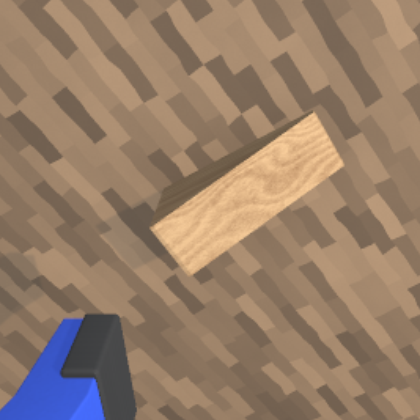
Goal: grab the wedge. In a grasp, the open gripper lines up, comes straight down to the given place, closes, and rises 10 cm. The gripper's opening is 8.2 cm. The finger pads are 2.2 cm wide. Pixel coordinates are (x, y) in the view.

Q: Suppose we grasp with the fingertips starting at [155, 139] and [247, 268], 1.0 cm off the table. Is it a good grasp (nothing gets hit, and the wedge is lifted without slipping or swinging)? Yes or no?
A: Yes
